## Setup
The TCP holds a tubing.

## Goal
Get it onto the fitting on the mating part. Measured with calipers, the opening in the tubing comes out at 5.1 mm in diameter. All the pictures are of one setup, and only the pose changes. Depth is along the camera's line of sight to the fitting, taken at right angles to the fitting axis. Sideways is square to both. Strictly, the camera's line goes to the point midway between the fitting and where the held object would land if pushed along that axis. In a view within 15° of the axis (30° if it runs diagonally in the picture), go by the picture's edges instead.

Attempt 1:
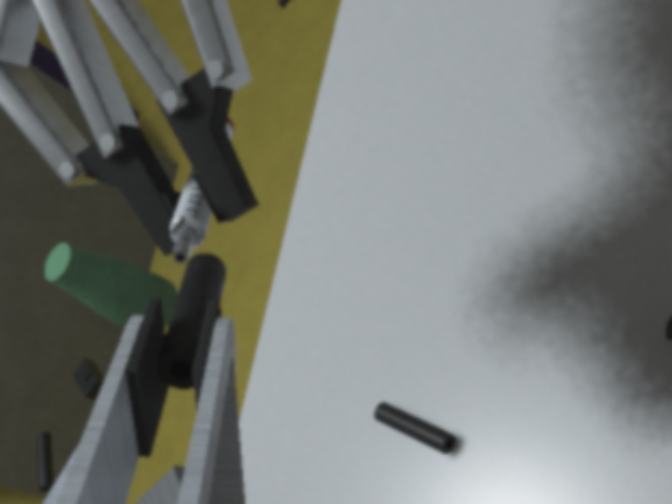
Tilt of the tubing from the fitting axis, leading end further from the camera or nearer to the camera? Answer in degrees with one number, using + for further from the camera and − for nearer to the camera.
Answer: -2
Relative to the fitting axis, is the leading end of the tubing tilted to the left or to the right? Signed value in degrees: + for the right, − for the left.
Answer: 0
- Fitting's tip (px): (180, 257)
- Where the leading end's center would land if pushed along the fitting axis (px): (207, 264)

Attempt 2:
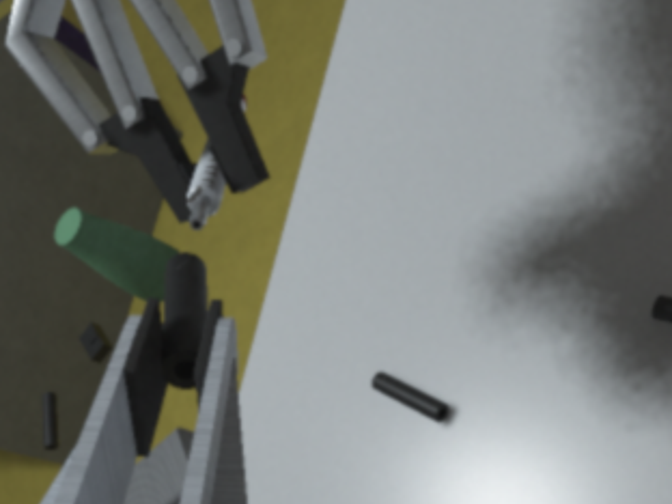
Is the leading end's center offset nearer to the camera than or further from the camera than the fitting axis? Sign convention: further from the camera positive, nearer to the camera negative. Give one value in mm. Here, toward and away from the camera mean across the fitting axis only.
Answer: 2.0
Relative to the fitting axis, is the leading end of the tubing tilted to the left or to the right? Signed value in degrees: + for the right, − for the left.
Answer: -8
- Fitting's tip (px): (196, 224)
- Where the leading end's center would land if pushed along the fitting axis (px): (197, 231)

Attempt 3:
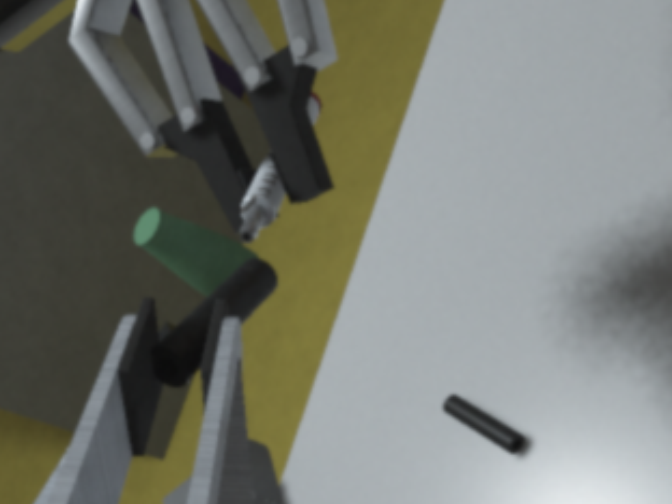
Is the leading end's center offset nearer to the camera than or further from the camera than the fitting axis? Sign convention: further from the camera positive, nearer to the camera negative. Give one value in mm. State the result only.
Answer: 4.1
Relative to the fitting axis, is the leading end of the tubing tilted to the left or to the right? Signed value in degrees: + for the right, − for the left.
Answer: 15
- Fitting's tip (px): (246, 237)
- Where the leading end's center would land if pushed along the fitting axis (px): (266, 261)
